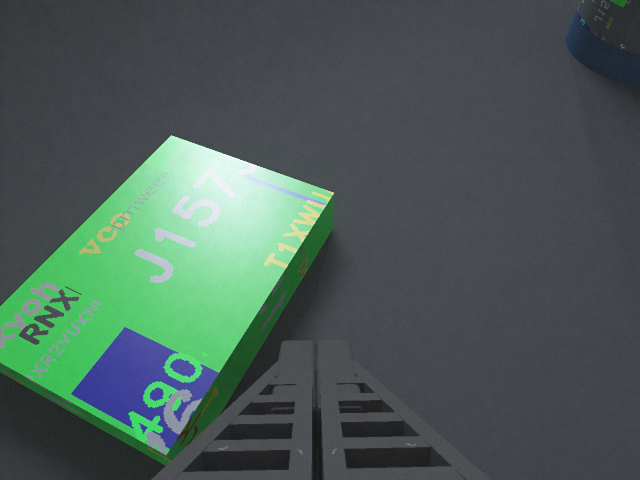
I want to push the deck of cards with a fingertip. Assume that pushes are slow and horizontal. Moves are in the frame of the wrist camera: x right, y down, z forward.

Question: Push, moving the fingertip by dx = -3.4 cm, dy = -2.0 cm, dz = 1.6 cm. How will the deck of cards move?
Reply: It slides along with almost no turn.

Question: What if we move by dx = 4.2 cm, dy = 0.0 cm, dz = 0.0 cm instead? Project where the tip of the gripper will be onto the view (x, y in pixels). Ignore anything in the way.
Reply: (466, 369)

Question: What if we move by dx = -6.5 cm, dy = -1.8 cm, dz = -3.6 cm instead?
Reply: (10, 326)
